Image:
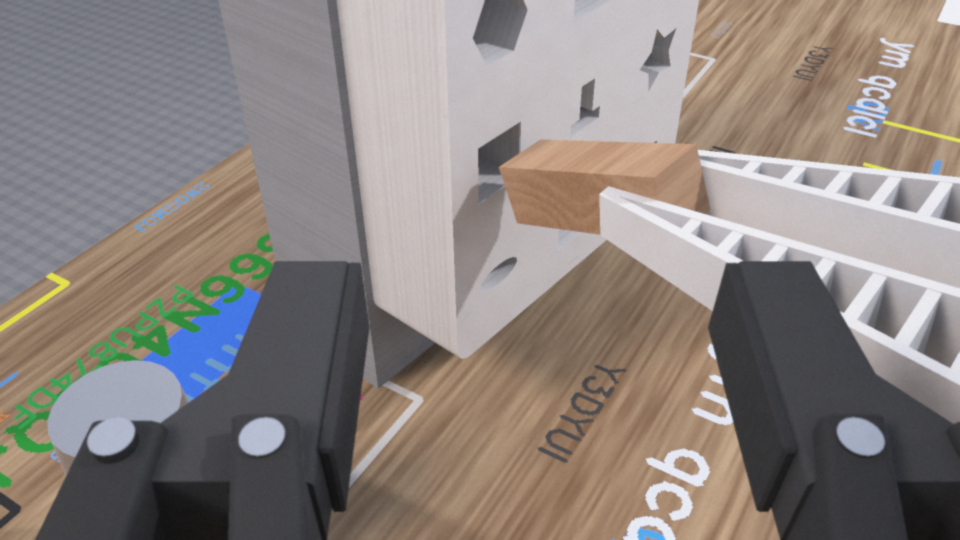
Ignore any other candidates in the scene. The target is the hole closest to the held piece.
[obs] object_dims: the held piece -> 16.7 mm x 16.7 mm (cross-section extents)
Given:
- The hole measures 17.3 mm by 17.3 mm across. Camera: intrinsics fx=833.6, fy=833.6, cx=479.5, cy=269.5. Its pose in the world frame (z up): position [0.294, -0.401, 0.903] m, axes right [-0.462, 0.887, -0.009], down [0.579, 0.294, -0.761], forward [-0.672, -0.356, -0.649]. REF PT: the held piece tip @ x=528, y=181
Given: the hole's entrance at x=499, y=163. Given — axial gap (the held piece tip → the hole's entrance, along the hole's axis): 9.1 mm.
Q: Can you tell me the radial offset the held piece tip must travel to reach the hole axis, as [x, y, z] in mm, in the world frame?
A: [1.2, -0.3, 2.6]
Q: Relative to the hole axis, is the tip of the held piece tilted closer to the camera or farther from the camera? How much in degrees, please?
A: 17° farther
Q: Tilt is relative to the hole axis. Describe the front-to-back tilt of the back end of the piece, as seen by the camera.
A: Leaning toward the camera
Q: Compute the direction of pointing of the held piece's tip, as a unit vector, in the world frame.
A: [-0.27, -0.89, -0.37]
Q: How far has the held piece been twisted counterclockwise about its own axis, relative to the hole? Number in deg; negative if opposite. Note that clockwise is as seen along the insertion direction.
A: 2
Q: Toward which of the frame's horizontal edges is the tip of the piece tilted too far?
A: Toward the bottom edge
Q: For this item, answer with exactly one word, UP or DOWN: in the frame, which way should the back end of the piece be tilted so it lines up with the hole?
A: DOWN
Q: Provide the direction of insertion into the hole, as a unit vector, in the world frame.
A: [-0.23, -0.97, 0.00]
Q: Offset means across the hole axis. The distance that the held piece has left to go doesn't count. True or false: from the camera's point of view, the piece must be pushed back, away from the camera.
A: False
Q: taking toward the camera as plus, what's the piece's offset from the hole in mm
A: -2.6 mm
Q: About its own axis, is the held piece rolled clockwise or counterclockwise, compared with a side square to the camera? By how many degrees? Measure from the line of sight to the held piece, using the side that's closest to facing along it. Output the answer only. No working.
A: 30° counterclockwise
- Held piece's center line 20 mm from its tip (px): x=585, y=185
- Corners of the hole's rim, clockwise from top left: x=478, y=149, x=520, y=122, x=519, y=175, x=479, y=203
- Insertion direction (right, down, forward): [-0.76, -0.42, 0.50]
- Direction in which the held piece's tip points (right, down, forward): [-0.66, -0.14, 0.74]
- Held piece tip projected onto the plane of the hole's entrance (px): x=502, y=169
